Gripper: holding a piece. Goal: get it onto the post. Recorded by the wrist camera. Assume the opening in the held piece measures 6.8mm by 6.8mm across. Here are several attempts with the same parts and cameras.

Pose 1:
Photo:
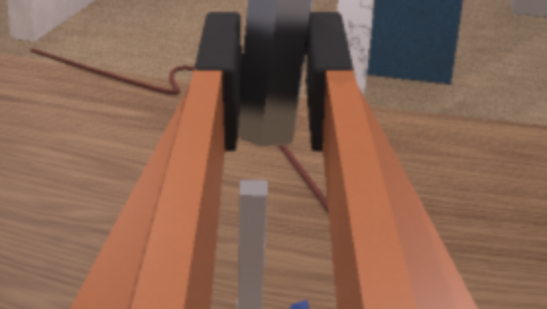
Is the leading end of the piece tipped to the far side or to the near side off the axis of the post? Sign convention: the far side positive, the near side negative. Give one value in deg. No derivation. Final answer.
-7

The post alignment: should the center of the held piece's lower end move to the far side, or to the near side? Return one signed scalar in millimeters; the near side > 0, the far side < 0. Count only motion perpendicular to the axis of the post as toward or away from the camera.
3.1

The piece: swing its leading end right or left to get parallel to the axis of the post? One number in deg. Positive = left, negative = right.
-4
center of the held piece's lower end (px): (265,134)
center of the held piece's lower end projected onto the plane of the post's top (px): (263,180)

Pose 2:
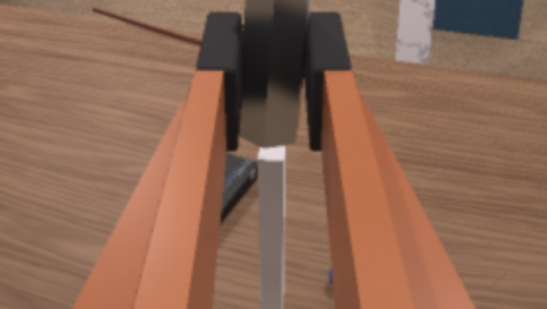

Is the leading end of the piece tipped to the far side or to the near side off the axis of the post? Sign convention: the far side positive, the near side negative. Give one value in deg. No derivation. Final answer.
-2

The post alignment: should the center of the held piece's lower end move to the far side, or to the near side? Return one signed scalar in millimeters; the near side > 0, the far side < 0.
-6.4

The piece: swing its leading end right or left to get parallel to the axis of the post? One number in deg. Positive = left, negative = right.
-4
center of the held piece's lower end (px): (268,132)
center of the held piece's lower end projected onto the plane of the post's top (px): (268,168)

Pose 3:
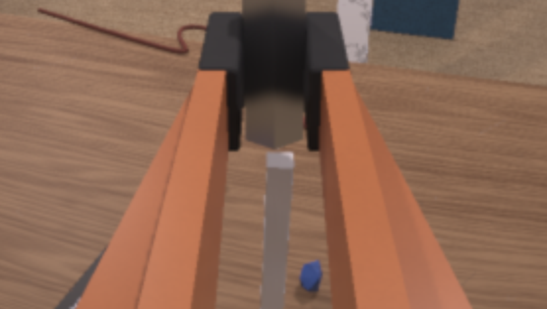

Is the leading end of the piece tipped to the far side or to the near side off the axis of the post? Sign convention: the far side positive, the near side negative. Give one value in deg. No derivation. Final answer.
0

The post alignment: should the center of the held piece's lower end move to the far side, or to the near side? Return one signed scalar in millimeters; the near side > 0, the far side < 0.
0.5

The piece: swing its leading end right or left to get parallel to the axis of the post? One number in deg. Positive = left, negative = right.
2
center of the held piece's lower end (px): (273,132)
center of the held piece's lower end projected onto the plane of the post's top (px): (272,158)

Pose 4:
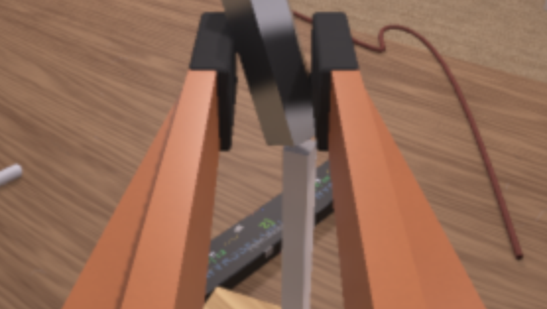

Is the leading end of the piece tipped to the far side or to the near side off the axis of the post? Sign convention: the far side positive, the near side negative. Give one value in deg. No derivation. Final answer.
-5

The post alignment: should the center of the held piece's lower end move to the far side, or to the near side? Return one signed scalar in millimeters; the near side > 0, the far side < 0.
0.0

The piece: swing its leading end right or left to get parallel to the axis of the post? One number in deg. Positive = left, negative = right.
16
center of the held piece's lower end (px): (294,131)
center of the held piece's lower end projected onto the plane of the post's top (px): (294,145)

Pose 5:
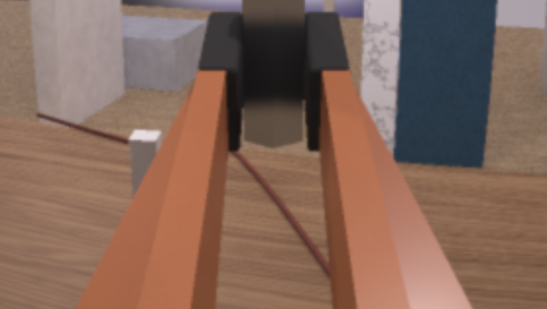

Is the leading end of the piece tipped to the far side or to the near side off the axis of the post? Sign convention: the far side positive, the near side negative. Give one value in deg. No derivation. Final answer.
5

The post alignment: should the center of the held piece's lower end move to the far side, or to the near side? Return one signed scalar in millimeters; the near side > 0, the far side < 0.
-3.2

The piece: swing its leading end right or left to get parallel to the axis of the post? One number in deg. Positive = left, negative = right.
1
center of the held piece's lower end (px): (273,134)
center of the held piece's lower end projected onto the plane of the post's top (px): (273,137)

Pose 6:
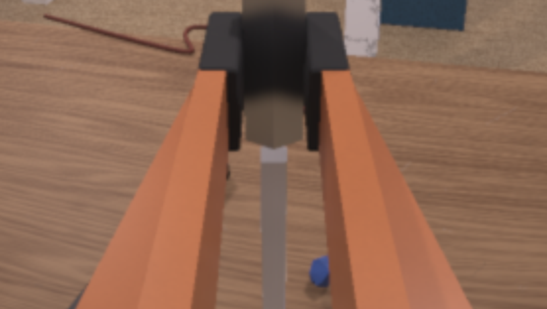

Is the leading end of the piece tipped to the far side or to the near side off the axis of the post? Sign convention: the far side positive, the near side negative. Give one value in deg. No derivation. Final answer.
0

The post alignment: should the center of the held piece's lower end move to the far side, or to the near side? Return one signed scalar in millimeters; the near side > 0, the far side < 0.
0.0

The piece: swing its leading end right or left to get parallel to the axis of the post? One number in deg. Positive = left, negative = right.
0
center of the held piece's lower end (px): (273,132)
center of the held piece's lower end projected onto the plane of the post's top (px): (273,154)

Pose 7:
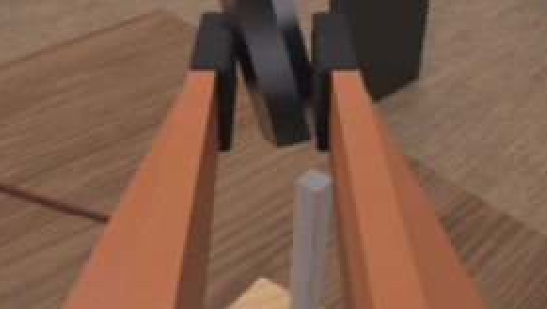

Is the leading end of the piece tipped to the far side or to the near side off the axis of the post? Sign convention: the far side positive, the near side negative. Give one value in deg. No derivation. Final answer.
-8

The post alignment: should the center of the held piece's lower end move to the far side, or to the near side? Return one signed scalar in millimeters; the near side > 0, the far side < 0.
2.9

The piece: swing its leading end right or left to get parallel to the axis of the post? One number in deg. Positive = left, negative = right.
17
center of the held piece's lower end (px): (294,131)
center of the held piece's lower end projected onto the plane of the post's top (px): (292,171)

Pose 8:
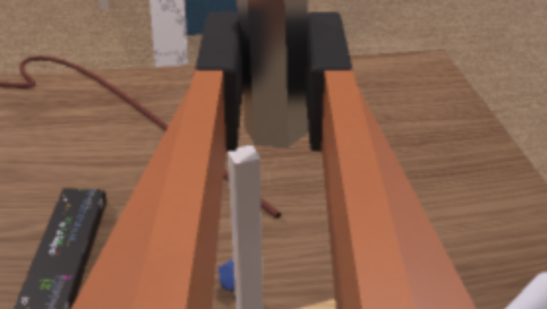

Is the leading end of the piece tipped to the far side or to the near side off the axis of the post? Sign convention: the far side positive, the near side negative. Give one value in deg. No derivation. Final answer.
2

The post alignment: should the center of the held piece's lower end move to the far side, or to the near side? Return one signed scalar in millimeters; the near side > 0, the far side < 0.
-1.4

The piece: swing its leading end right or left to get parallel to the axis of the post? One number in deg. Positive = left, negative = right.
1
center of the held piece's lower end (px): (276,131)
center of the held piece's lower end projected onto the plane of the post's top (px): (276,156)
